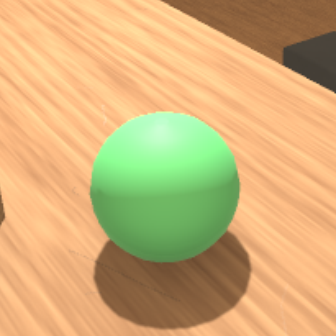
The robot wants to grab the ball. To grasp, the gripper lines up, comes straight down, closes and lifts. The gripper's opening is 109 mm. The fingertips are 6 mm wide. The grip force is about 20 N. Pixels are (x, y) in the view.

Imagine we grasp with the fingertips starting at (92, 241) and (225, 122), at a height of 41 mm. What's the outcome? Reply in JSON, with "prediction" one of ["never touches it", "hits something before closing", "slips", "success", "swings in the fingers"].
{"prediction": "success"}
